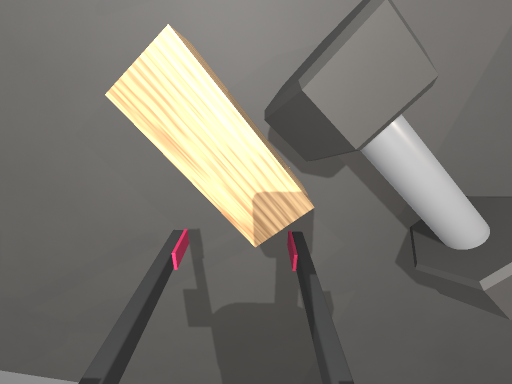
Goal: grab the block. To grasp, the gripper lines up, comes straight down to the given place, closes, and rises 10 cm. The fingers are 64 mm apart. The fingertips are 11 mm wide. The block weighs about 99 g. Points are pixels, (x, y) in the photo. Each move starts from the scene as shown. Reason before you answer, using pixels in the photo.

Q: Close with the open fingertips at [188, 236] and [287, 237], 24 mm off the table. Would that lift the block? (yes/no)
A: Way in: clear.
The fingers overlap it by 11 mm from their tips.
They meet a corner or a slope.
That's too steep for friction to hold.
Answer: no

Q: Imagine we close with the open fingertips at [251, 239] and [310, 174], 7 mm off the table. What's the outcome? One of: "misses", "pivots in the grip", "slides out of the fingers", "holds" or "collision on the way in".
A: Way in: clear.
The fingers overlap it by 29 mm from their tips.
They meet a corner or a slope.
That's too steep for friction to hold.
Answer: slides out of the fingers

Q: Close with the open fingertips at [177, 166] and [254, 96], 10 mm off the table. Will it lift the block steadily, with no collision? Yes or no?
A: Way in: clear.
The fingers overlap it by 26 mm from their tips.
Width at the pads: 42 mm
Once gripped, the pads press on it head-on.
Weight: about 99 g
Center of mass: [224, 148], 10 mm horizontally from the middle of where it's gripped
The pads can hold that.
Answer: Yes

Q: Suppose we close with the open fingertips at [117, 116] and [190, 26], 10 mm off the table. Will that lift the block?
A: Way in: clear.
The fingers overlap it by 26 mm from their tips.
Width at the pads: 42 mm
Once gripped, the pads press on it head-on.
Weight: about 99 g
Center of mass: [224, 148], 54 mm horizontally from the middle of where it's gripped
The pads can hold that.
Answer: Yes.

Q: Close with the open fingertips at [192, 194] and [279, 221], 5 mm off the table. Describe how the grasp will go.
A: Way in: clear.
The fingers overlap it by 30 mm from their tips.
They meet a corner or a slope.
That's too steep for friction to hold.
Answer: It slips out as the fingers close.

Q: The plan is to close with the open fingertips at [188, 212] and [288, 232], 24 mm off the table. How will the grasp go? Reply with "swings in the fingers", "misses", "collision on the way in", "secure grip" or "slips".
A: Way in: clear.
The fingers overlap it by 11 mm from their tips.
They meet a corner or a slope.
That's too steep for friction to hold.
Answer: slips
